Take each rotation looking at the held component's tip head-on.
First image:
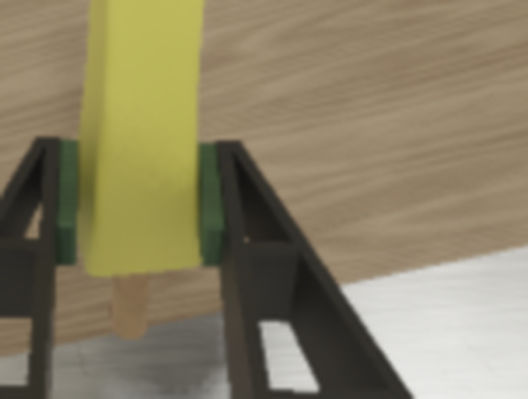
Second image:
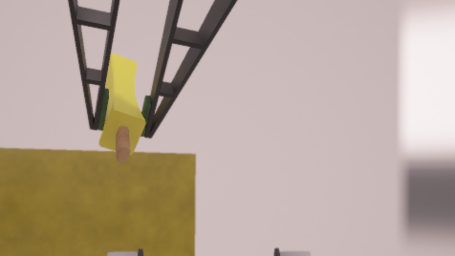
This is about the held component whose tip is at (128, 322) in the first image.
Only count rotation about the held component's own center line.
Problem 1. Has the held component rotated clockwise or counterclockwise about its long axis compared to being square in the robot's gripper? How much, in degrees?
10 degrees clockwise
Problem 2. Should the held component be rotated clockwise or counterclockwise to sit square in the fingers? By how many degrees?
10 degrees counterclockwise
